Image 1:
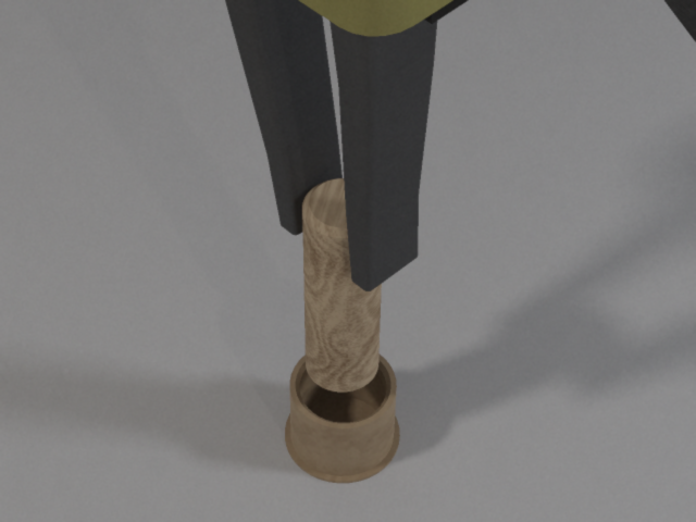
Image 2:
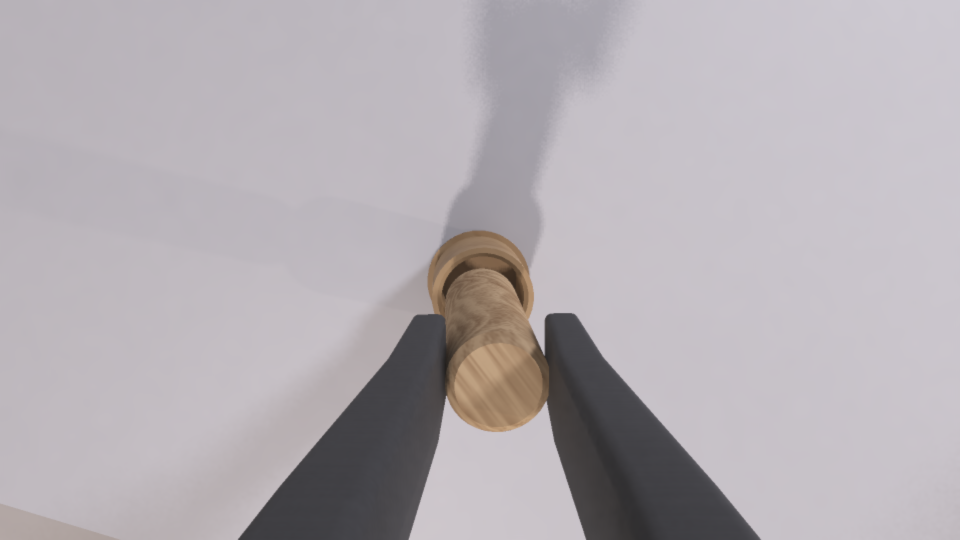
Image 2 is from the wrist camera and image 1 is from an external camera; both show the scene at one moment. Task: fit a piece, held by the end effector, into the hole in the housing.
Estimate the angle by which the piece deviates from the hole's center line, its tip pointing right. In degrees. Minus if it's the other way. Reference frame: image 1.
0
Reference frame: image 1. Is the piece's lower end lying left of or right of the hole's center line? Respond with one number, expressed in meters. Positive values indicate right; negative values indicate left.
0.000
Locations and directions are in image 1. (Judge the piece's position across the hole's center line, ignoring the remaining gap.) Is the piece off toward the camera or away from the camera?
away from the camera
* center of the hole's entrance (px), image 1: (343, 384)
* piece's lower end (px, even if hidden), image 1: (341, 366)
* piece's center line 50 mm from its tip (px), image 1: (342, 260)
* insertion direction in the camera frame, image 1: [-0.01, 0.65, 0.76]
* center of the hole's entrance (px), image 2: (483, 298)
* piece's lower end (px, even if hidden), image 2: (481, 302)
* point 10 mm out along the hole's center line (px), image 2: (485, 305)
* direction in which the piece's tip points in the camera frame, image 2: [-0.05, -0.19, 0.98]
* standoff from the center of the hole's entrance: 0.008 m
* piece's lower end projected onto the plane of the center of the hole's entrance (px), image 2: (479, 296)
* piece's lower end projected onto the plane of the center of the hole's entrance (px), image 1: (341, 381)
